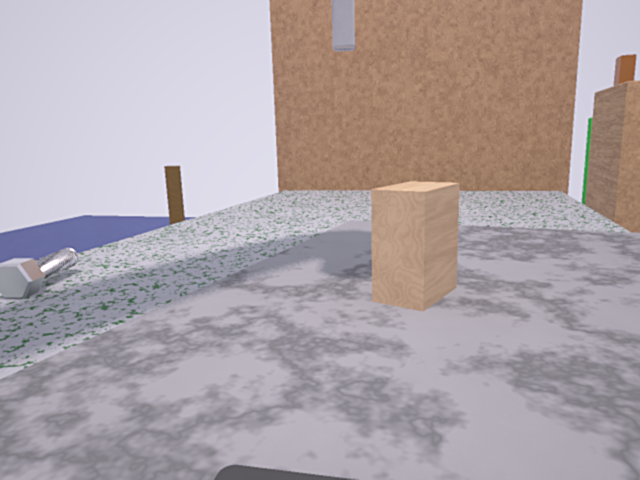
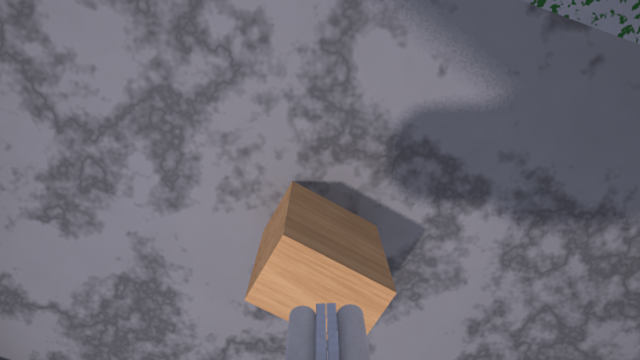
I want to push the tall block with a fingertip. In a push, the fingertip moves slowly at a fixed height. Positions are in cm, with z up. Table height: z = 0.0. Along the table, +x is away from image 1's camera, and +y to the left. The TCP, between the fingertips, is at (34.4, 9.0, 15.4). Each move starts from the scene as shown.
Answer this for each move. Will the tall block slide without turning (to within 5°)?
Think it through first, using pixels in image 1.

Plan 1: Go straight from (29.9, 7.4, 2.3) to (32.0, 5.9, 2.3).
Center of mass: (416, 241)
Path: (379, 279) to (400, 268)
The line of the push goes through the center of mass.
That leaves almost no lever to turn it.
Answer: Yes.

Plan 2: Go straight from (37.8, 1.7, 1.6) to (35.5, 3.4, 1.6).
Center of mass: (416, 241)
Path: (445, 254) to (429, 263)
The line of the push goes through the center of mass.
That leaves almost no lever to turn it.
Answer: Yes.

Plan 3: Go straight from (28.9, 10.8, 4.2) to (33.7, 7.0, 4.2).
Center of mass: (416, 241)
Path: (320, 251) to (379, 231)
Looking along the push, its line passes 1.8 cm left of the center of mass.
Pushing on the left turns it clockwise.
Answer: No.
